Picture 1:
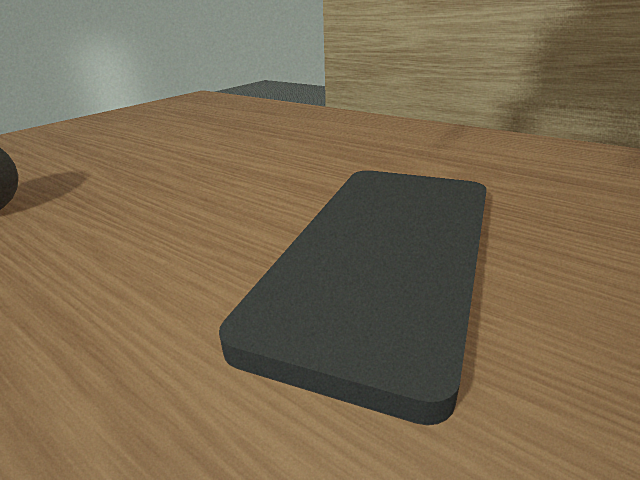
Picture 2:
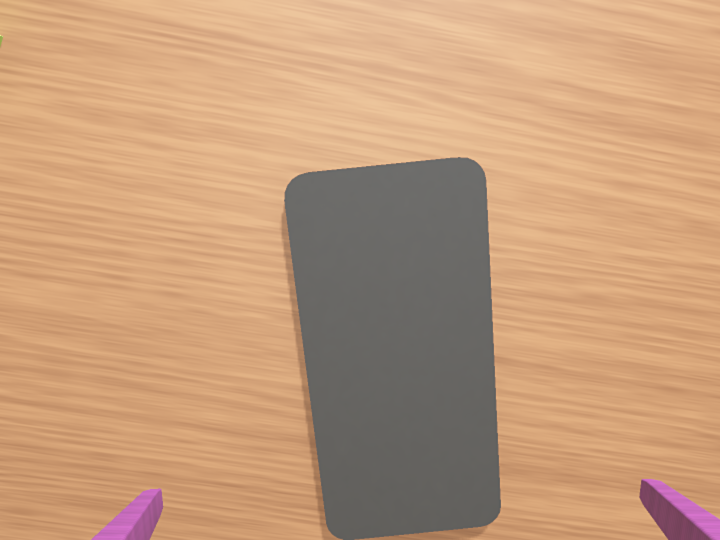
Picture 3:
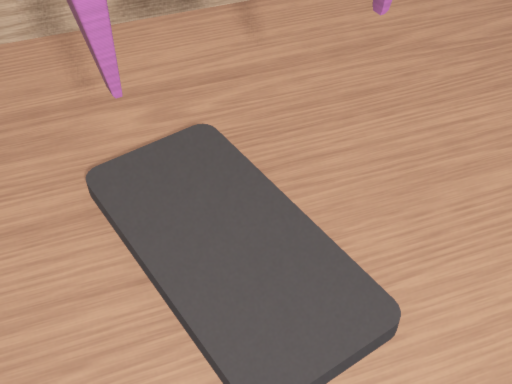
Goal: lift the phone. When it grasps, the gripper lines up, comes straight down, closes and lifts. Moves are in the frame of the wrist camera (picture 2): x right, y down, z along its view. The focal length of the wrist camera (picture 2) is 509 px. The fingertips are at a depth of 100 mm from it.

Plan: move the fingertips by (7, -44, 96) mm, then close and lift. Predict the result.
It's held firmly, and lifts cleanly.

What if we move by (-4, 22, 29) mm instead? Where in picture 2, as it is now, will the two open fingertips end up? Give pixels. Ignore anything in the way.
(191, 532) and (562, 524)
